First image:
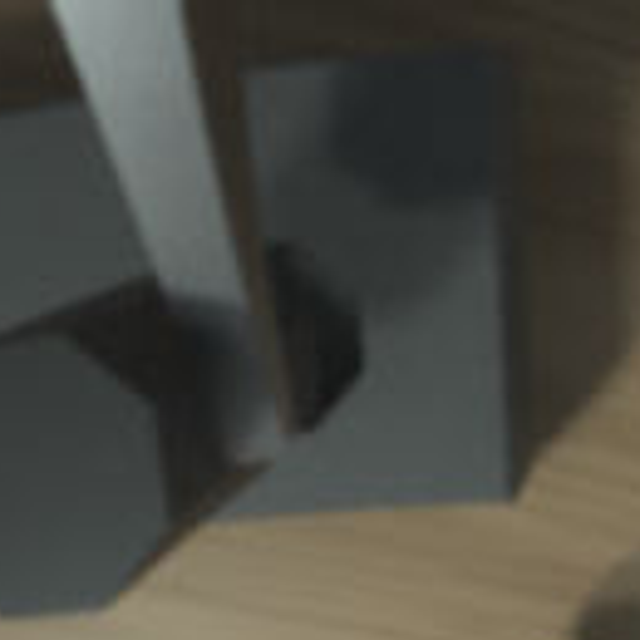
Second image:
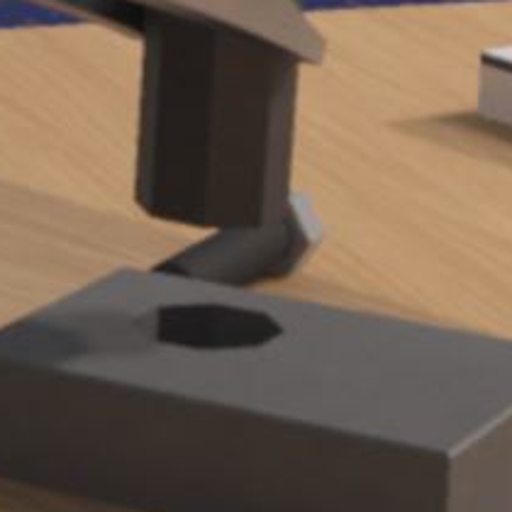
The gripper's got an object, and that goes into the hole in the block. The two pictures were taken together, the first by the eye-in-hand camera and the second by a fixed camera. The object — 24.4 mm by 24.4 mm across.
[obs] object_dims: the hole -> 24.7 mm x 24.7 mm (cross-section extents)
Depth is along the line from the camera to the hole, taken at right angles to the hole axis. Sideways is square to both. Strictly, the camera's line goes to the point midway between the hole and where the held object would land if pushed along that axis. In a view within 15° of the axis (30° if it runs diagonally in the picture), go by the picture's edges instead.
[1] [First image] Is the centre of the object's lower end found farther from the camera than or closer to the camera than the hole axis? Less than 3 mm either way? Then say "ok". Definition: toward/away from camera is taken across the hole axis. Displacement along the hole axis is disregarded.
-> ok
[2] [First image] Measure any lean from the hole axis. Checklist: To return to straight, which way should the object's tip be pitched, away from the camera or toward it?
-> The tip should be pitched 2° away from the camera.
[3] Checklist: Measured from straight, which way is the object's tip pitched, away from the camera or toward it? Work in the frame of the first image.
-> The tip is pitched 2° toward the camera.
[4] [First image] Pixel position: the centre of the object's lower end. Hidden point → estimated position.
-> [210, 371]
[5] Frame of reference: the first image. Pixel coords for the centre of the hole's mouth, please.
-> [263, 340]
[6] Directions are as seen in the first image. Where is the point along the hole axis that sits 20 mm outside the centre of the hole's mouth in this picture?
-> [214, 370]
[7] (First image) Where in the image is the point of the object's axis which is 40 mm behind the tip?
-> [56, 464]
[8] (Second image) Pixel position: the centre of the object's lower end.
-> [210, 207]
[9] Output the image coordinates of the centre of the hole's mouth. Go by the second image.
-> [207, 326]
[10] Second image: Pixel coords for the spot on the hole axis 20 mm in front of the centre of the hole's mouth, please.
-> [210, 215]
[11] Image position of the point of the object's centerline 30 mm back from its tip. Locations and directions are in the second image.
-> [221, 38]
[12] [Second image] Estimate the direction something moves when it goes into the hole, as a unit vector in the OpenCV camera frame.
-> [0.01, 0.97, 0.24]
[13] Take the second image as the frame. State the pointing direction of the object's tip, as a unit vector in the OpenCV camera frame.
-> [-0.02, 0.97, 0.26]
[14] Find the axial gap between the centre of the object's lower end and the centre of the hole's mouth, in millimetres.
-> 21.5 mm
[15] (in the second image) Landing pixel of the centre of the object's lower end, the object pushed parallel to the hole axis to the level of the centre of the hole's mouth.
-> [206, 326]
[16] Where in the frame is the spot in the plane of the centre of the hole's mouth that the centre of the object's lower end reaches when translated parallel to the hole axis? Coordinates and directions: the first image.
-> [264, 339]
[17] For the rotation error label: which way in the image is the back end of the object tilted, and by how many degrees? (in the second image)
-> Right, 2°
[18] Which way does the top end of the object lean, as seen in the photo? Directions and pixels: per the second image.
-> Right
